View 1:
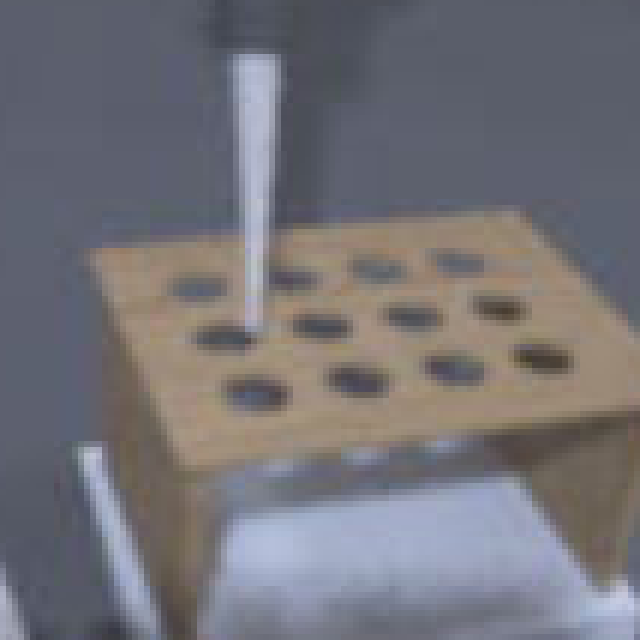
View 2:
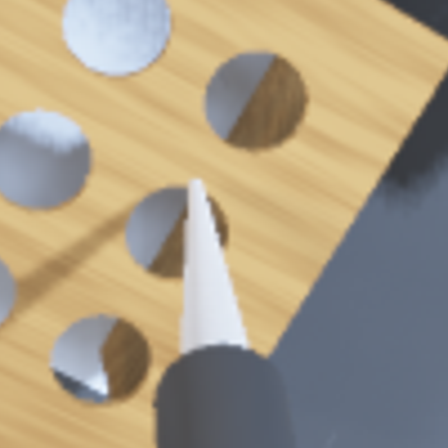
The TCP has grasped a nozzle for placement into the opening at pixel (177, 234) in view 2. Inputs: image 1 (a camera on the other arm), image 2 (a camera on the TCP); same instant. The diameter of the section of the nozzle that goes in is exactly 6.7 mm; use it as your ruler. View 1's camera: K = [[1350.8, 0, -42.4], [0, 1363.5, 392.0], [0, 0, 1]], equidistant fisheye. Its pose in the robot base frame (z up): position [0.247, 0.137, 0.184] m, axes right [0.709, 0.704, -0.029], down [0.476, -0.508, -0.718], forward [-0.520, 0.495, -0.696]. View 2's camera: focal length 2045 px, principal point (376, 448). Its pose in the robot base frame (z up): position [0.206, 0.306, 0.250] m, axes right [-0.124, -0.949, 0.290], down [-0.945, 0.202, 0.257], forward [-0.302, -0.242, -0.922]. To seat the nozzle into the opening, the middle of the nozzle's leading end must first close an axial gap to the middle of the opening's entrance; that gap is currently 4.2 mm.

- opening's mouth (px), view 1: (225, 335)
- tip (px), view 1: (253, 331)
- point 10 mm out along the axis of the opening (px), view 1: (228, 277)
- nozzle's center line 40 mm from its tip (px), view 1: (255, 61)
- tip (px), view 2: (195, 184)
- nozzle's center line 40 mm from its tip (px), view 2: (218, 385)
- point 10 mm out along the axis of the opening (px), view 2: (188, 268)
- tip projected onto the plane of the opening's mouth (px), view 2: (190, 171)
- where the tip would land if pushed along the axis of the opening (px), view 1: (251, 356)
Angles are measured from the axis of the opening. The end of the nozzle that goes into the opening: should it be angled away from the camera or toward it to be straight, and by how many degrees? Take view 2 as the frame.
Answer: Away from the camera, 5°
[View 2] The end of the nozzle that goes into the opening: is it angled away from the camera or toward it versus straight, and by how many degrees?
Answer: Toward the camera, 5°
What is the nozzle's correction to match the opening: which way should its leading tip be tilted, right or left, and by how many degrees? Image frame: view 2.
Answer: Left, 6 degrees
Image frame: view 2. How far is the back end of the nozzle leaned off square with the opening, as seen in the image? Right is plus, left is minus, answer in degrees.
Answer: -6°
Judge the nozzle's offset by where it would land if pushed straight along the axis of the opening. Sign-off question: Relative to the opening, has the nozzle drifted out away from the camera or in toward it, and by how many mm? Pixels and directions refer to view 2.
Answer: In toward the camera, 5.9 mm
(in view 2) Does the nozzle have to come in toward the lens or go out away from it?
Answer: out
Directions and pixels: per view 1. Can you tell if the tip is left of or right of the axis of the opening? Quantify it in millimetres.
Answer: right, 4.2 mm
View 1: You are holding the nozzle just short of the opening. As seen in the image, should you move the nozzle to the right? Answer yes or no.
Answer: No
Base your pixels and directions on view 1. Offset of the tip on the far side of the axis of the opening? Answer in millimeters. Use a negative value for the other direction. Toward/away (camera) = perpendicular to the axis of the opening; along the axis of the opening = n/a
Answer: -5.3
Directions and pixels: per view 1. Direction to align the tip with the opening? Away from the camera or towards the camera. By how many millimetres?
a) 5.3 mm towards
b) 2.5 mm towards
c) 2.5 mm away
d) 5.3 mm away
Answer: d
